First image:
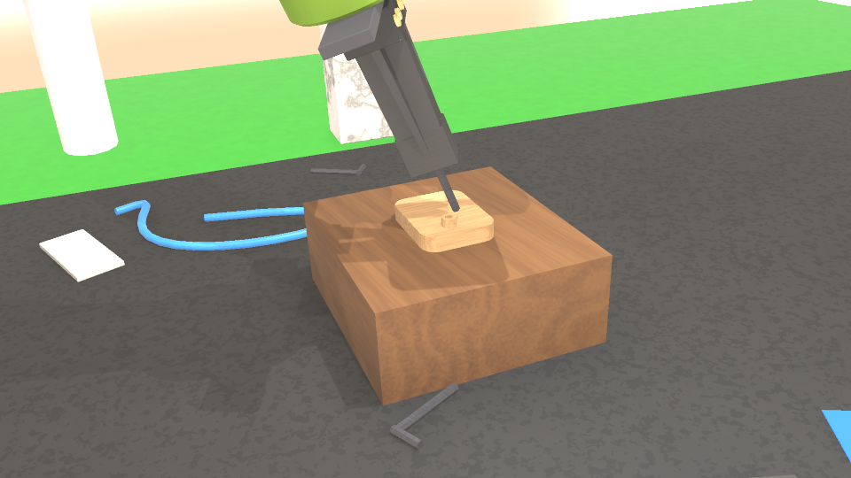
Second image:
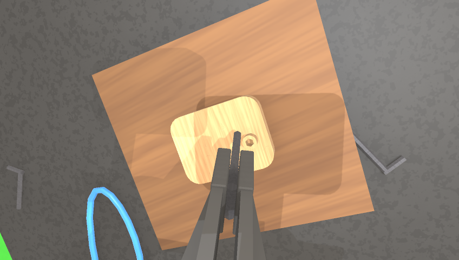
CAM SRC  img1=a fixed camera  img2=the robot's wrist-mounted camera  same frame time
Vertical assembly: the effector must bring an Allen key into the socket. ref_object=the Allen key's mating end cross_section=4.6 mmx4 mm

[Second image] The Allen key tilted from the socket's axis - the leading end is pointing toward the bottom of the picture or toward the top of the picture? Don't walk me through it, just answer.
Up
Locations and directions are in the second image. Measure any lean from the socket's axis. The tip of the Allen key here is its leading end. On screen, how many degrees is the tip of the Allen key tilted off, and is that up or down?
19°, up
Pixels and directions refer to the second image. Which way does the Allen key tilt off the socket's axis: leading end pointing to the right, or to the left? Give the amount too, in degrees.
Left, 7°
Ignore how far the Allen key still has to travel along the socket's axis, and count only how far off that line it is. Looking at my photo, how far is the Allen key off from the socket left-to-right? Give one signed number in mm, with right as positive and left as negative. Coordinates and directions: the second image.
-6.7 mm
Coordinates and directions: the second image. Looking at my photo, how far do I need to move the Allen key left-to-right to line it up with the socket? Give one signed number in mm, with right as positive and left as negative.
+6.7 mm
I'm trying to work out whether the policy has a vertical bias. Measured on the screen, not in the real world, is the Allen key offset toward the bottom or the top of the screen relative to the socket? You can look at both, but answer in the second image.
Top
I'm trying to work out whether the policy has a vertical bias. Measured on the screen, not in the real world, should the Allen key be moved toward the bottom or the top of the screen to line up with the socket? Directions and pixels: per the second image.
Bottom
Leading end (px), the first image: [456, 209]
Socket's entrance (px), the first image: [448, 216]
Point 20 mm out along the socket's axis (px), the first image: [447, 182]
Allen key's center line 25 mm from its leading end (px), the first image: [440, 173]
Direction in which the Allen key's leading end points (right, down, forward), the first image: [0.37, 0.76, 0.54]
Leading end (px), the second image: [237, 134]
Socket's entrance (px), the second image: [249, 142]
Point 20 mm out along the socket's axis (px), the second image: [243, 153]
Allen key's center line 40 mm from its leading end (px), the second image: [232, 184]
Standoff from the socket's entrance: 0.8 mm
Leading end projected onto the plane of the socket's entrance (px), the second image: [237, 133]
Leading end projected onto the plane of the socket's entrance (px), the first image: [456, 211]
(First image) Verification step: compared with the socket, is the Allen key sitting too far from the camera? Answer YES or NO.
YES
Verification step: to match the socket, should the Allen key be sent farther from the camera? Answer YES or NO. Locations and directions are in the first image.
NO
